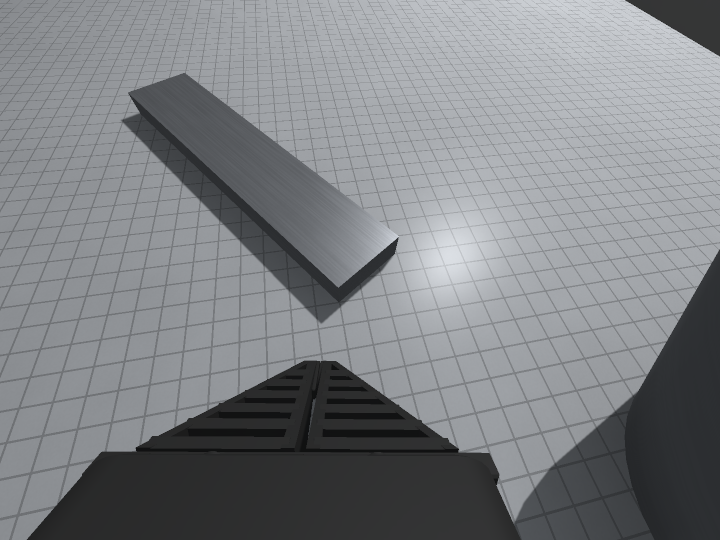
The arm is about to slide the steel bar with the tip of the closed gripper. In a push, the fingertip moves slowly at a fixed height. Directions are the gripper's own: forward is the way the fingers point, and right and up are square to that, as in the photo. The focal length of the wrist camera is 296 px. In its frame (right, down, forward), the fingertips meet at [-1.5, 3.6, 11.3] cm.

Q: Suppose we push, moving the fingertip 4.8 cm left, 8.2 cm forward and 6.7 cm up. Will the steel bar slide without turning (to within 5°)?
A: No
